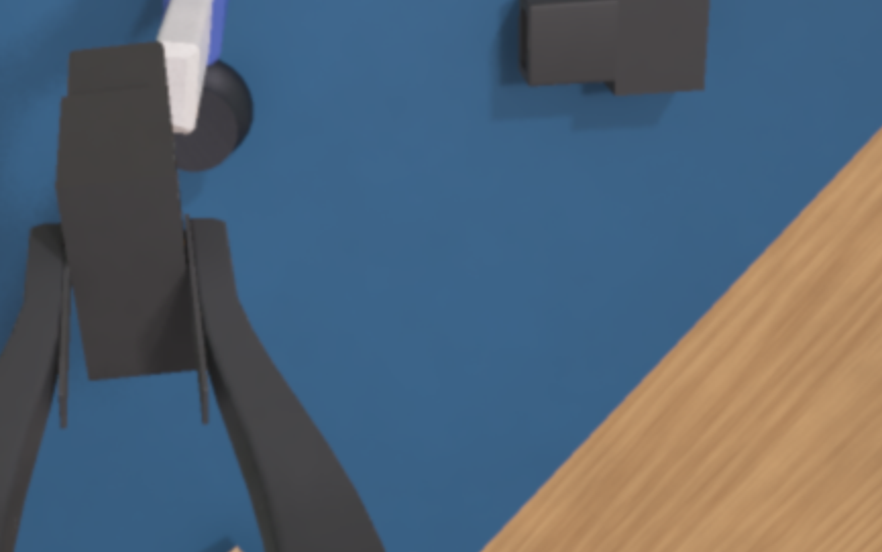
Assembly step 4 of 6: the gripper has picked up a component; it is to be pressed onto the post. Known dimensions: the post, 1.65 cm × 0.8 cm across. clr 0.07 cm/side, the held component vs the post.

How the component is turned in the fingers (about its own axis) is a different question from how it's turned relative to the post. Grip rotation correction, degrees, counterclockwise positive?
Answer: -5°

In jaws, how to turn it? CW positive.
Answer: +5°

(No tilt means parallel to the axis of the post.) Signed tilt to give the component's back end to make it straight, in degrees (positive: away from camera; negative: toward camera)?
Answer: -7°

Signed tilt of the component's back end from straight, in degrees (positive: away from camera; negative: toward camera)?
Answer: +7°

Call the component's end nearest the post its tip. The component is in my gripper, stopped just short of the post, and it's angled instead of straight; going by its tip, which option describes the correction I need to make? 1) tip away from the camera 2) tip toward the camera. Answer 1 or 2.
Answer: 1

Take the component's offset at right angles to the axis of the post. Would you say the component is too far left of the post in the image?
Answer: Yes

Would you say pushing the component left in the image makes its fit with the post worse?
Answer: Yes

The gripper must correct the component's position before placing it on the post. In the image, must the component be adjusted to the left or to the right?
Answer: To the right

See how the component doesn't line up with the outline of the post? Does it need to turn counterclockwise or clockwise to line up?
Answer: clockwise

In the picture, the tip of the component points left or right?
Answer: left

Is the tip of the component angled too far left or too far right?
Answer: Too far left

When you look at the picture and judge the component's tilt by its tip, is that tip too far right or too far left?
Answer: The tip is too far left.
